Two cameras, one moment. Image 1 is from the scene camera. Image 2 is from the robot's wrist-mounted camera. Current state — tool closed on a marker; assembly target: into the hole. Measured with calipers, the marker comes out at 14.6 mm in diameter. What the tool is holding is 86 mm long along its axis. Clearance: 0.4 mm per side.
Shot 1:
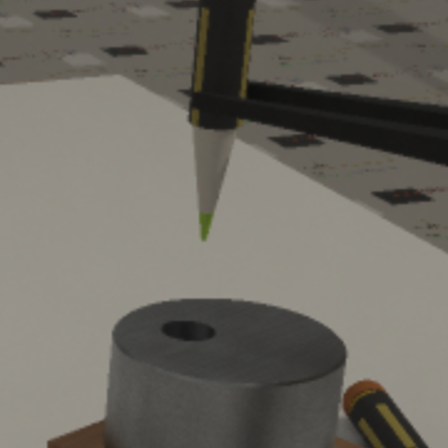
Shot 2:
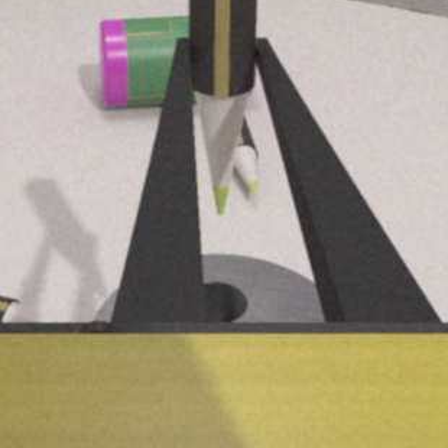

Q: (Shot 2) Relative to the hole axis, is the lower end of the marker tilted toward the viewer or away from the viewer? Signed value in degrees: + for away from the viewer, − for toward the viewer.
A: 0.1

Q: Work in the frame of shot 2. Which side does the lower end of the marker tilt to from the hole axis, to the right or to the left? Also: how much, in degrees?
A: Right, 0.8°

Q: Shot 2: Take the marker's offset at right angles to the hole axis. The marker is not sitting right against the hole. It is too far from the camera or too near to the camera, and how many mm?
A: Too near to the camera, by 2 mm.

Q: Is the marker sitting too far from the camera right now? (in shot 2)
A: No
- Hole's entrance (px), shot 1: [188, 330]
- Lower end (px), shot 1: [203, 240]
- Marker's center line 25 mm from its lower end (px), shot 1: [212, 153]
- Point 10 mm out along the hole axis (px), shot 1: [191, 297]
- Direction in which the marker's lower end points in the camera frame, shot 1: [0.00, 0.90, 0.44]
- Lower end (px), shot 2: [220, 213]
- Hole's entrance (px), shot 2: [217, 302]
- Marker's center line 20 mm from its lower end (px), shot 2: [221, 138]
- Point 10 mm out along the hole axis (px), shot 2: [217, 269]
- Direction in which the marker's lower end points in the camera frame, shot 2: [0.01, 0.94, 0.35]
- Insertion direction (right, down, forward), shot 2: [0.00, 0.94, 0.35]
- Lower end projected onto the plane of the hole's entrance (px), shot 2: [217, 306]
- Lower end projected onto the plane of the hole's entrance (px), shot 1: [194, 331]

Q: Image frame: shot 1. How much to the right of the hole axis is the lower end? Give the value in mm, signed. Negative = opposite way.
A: 2
